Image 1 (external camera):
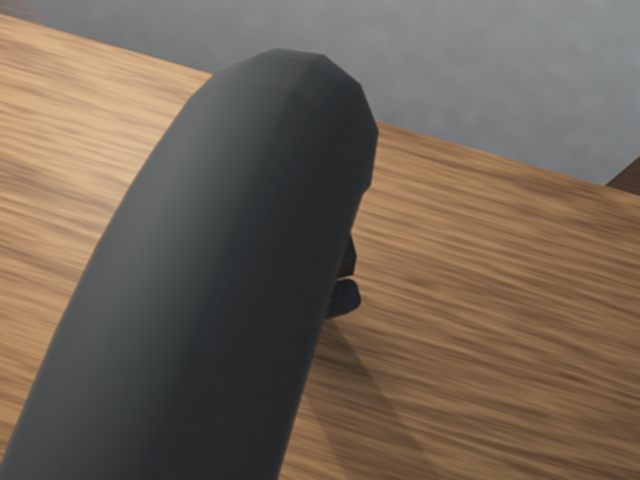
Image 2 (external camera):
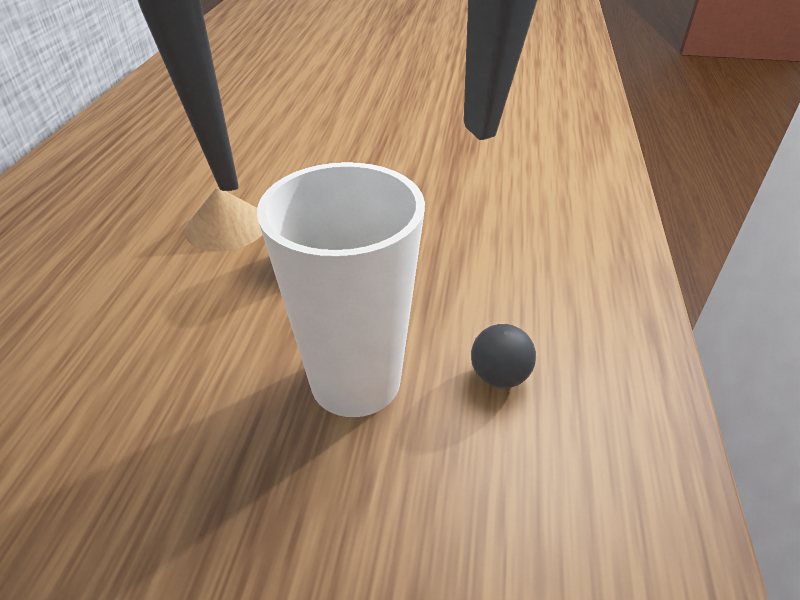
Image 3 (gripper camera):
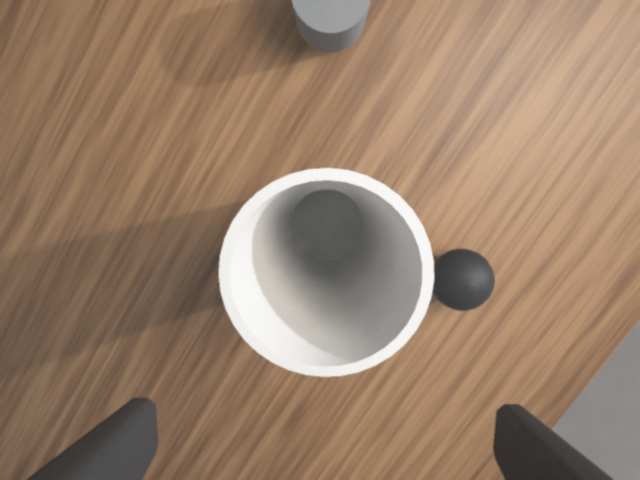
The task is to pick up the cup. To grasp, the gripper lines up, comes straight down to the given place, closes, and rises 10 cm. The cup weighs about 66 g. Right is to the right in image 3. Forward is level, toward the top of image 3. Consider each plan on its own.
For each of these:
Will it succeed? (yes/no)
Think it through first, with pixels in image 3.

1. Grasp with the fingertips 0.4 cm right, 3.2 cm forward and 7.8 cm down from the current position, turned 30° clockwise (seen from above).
Open fingertips: [247, 188] and [422, 289]
Their height above the table: 6.9 cm
Way in: clear.
The fingers overlap it by 4.2 cm from their tips.
Width at the pads: 6.6 cm
Once gripped, the pads press on it head-on.
Weight: about 66 g
Center of mass: [326, 243], 0.6 cm horizontally from the middle of where it's gripped
The pads can hold that.
Answer: yes

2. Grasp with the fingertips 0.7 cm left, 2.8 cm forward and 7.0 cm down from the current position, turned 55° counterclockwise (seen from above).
Open fingertips: [251, 335] and [372, 166]
Their height above the table: 7.7 cm
Way in: clear.
The fingers overlap it by 3.4 cm from their tips.
Width at the pads: 6.7 cm
Once gripped, the pads press on it head-on.
Weight: about 66 g
Center of mass: [326, 243], 0.5 cm horizontally from the middle of where it's gripped
The pads can hold that.
Answer: yes

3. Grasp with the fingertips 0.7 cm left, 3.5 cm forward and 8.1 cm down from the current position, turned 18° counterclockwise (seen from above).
Open fingertips: [215, 260] and [407, 202]
Their height above the table: 6.7 cm
Way in: clear.
The fingers overlap it by 4.4 cm from their tips.
Width at the pads: 6.7 cm
Once gripped, the pads press on it about 5° from head-on.
Weight: about 66 g
Center of mass: [326, 243], 0.9 cm horizontally from the middle of where it's gripped
The pads can hold that.
Answer: yes
